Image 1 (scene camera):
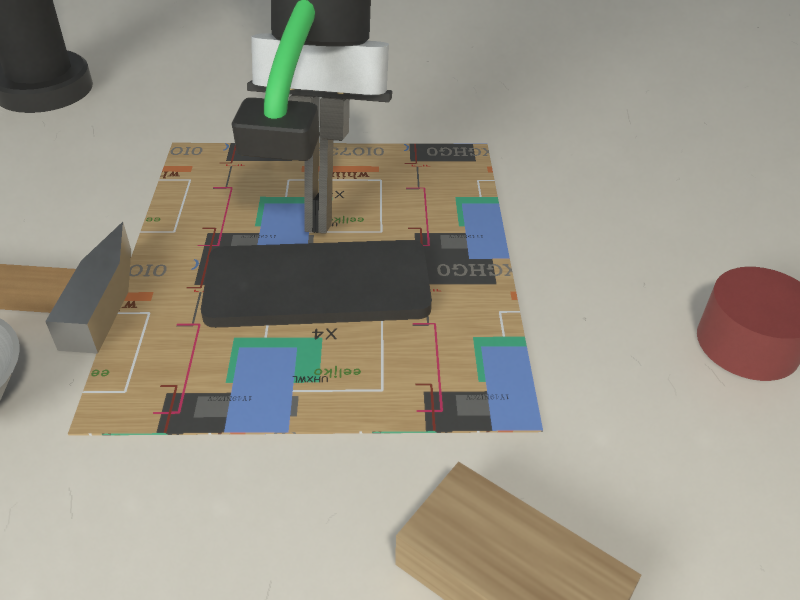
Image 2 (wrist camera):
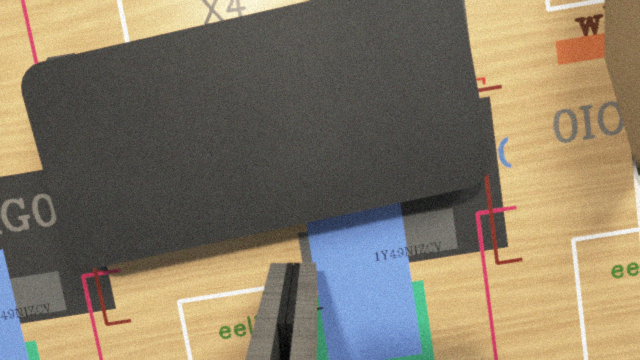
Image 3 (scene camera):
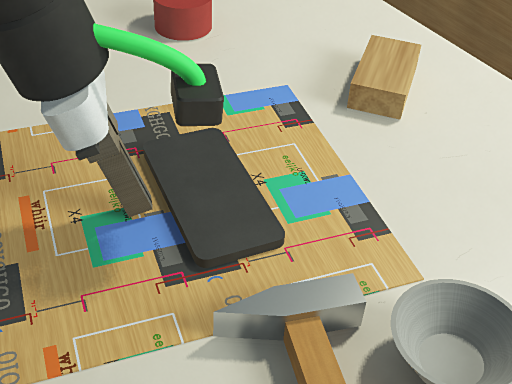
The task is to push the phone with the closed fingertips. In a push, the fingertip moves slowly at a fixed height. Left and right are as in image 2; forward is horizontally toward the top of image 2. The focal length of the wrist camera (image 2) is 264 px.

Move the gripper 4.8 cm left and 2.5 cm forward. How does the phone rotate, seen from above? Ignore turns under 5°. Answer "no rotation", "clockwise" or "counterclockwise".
clockwise
